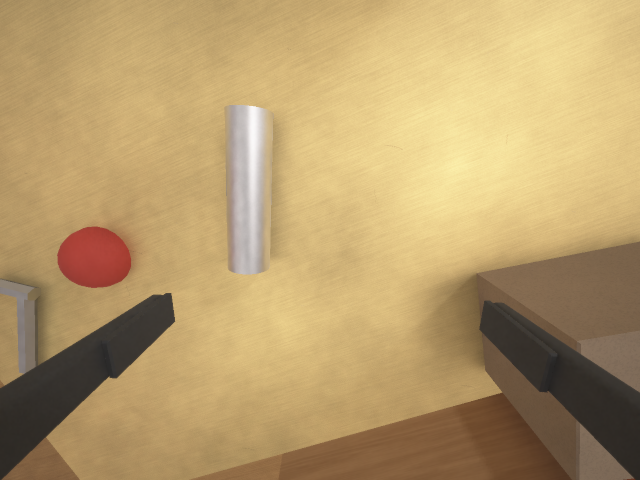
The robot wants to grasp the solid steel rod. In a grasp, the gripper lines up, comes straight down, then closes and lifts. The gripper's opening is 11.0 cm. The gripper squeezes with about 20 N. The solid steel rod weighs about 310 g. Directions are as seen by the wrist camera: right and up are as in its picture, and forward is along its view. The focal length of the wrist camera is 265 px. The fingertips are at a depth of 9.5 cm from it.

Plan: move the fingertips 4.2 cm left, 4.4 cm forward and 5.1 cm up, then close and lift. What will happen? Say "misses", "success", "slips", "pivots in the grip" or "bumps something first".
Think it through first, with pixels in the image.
Open fingertips: (140, 190) and (348, 193)
Their height above the table: 2.1 cm
Way in: clear.
The fingers overlap it by 0.3 cm from their tips.
They meet a corner or a slope.
That's too steep for friction to hold.
Answer: slips

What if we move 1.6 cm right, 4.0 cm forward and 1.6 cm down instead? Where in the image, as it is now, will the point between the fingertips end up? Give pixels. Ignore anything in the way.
(355, 322)

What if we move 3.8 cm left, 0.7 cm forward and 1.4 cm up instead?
(225, 268)

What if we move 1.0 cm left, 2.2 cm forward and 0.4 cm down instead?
(301, 306)

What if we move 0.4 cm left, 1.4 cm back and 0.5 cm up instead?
(314, 307)
